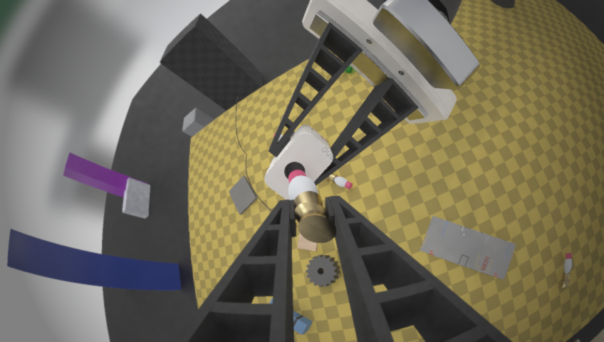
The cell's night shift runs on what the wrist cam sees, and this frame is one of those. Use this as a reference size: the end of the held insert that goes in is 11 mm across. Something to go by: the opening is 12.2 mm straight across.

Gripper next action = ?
Swing the held insert's back end 12° left and 3° toward the camera, pivoting on its tip. Shift the held insert 0.002 m left and 0.002 m toward the camera. Then push it straight in.
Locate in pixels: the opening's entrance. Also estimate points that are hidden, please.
(294, 171)
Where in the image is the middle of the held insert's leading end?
(297, 177)
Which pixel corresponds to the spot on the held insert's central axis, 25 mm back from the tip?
(305, 198)
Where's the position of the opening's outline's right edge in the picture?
(304, 172)
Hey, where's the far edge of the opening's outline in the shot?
(293, 180)
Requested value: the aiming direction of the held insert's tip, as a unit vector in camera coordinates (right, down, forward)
[-0.20, -0.38, 0.90]
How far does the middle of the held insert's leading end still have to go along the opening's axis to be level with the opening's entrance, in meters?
0.005 m
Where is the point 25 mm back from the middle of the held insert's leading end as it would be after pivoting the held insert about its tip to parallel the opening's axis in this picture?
(295, 196)
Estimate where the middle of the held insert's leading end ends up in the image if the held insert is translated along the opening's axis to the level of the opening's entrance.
(297, 174)
